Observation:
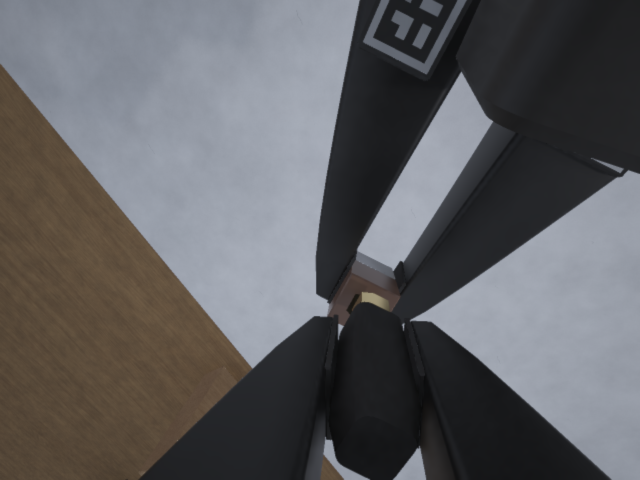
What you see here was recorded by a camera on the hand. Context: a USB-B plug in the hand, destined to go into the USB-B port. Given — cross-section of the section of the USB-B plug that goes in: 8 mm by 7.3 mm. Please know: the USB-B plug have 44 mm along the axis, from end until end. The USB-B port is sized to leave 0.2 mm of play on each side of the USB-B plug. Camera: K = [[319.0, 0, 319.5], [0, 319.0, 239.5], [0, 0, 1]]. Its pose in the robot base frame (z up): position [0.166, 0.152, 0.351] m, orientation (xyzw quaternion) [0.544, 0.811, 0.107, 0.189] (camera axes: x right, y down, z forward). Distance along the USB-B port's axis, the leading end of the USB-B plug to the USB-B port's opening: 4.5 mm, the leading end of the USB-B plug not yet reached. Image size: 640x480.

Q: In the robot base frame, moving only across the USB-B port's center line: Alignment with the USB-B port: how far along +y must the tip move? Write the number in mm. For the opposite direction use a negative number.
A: 0
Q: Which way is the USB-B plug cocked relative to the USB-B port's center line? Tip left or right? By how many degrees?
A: Right, 0.8 deg
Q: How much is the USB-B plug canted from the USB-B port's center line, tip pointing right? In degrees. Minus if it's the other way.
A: 0.8
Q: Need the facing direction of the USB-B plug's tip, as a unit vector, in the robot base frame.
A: [0.14, -0.02, -0.99]
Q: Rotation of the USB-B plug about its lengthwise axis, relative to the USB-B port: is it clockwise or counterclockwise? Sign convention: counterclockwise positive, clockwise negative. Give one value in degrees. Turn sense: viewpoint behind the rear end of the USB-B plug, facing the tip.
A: 0.3
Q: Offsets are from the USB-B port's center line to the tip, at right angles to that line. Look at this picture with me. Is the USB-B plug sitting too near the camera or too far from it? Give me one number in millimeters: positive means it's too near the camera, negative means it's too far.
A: +3 mm
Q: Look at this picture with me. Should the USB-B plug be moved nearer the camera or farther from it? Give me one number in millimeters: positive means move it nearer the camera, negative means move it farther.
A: -3 mm
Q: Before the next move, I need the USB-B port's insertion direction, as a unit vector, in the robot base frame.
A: [0.15, -0.03, -0.99]
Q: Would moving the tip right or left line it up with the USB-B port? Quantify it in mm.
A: Left, 2 mm
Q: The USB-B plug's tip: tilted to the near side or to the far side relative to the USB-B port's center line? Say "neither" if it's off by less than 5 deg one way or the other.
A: neither
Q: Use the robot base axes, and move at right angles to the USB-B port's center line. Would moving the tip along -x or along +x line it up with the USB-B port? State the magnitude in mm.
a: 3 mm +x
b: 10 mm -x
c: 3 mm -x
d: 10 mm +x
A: a
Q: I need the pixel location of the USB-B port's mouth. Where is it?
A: [362, 308]
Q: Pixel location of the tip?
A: [369, 306]
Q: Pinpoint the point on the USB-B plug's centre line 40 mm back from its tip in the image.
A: [374, 429]
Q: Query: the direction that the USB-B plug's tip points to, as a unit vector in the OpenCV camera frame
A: [0.13, -0.27, 0.95]
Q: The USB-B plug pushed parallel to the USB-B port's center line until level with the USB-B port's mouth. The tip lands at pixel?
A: [368, 298]
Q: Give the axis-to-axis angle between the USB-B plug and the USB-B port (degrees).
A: 1.0 deg
